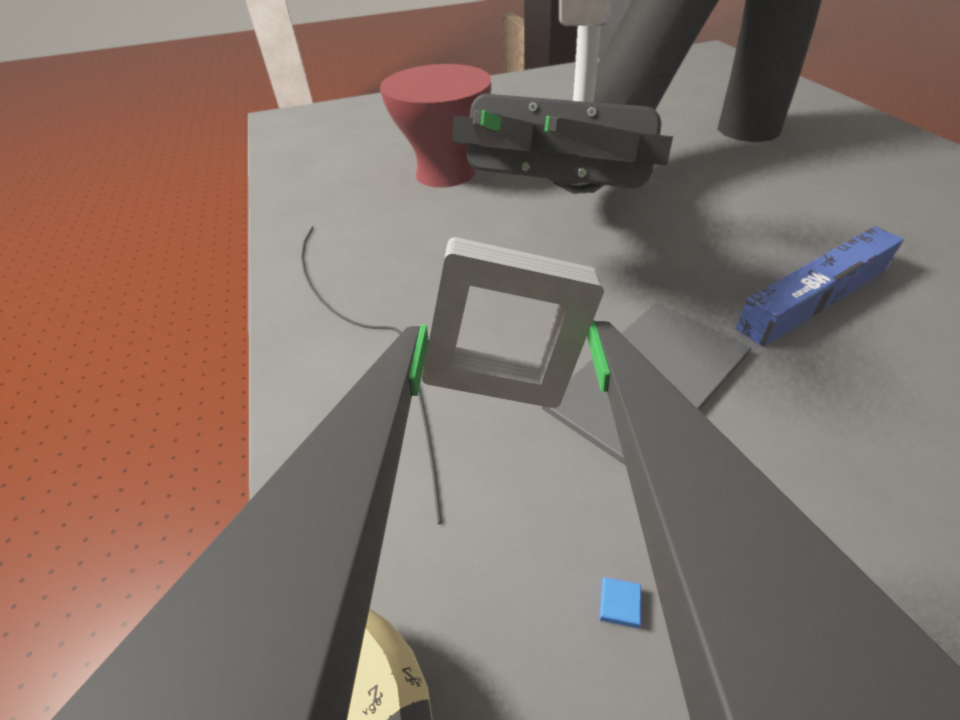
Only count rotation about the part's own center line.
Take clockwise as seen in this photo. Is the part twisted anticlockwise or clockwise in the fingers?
clockwise

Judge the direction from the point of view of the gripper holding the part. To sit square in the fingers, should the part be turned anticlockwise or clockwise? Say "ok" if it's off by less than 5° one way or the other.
anticlockwise
